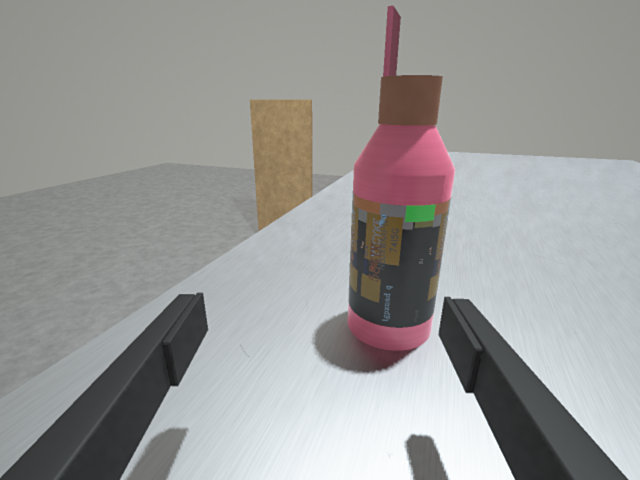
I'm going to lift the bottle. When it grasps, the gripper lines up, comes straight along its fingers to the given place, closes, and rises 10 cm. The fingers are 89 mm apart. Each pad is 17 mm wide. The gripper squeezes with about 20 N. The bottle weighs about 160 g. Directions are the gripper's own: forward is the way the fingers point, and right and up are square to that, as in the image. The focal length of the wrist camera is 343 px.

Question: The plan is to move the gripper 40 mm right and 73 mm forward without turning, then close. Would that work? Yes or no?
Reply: Yes

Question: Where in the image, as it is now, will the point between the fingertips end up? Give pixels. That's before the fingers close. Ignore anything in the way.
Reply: [394, 242]
